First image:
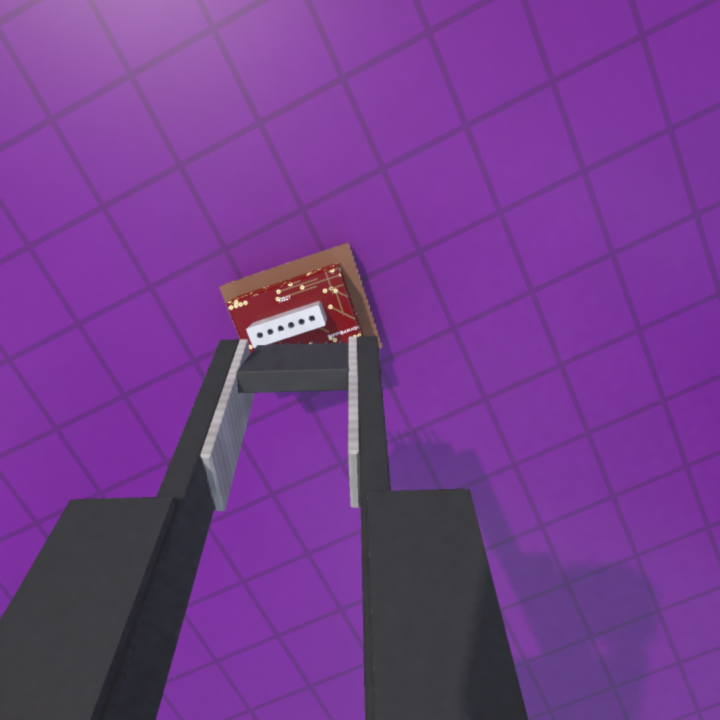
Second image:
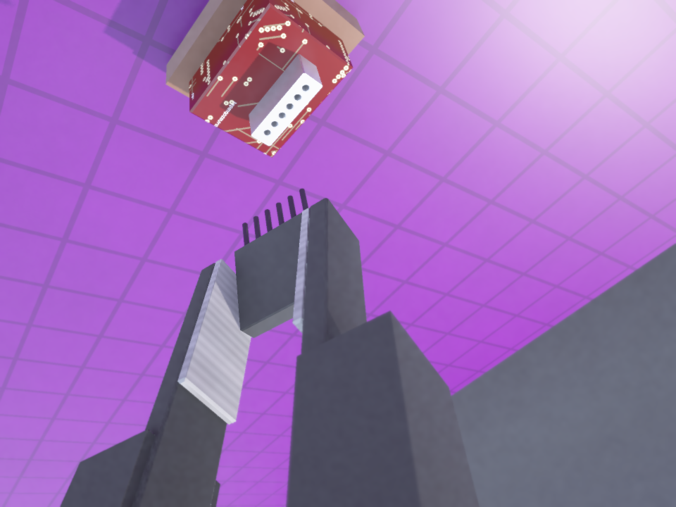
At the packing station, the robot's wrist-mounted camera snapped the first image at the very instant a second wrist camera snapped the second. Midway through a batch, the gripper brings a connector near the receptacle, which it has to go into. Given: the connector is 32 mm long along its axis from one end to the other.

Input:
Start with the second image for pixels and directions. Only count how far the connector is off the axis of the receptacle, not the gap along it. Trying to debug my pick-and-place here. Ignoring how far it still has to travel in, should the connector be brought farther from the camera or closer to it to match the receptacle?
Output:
Closer

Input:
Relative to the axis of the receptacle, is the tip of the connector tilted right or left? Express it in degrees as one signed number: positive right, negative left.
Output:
0

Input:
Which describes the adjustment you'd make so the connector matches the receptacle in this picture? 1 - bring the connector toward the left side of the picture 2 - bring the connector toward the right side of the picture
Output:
2

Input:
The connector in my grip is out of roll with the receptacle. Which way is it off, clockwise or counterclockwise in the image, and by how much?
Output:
Clockwise, by 17°.

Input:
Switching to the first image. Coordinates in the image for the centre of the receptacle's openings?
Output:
[285, 327]

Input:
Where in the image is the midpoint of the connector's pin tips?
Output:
[307, 344]

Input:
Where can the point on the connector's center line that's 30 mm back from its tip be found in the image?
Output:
[293, 378]

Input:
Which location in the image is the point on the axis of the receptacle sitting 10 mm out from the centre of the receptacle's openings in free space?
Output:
[281, 333]

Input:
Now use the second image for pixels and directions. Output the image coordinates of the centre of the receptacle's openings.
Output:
[285, 111]

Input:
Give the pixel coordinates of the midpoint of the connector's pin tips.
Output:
[272, 207]

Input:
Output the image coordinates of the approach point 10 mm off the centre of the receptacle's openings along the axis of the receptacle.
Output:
[290, 132]

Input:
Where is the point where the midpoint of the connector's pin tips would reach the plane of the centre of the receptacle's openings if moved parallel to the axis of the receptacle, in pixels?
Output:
[261, 133]

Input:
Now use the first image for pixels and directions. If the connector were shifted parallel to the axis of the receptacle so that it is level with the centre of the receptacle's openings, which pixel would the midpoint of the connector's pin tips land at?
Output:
[316, 321]
